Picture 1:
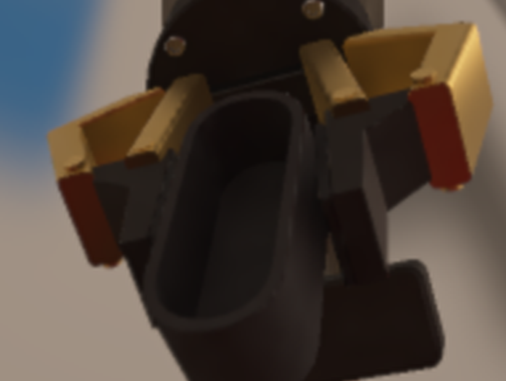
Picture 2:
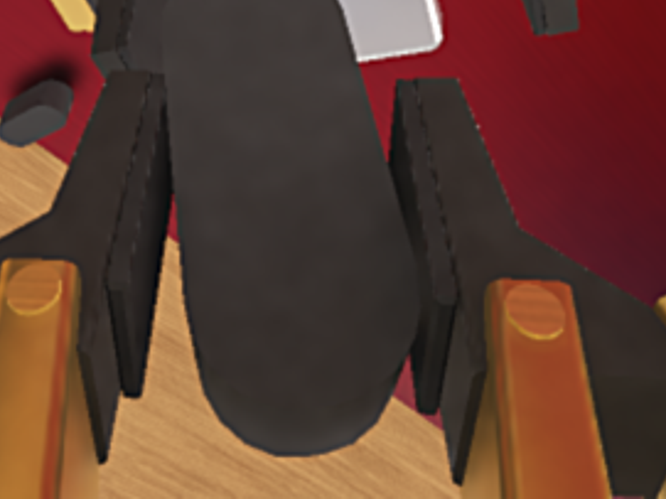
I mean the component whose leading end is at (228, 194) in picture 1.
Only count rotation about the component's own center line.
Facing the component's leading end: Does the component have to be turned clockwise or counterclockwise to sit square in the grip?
Counterclockwise
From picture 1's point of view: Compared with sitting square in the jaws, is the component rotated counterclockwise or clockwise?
Clockwise
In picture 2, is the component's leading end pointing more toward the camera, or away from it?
Away
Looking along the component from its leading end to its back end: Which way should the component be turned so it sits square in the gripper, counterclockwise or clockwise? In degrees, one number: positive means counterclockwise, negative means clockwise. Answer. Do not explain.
10
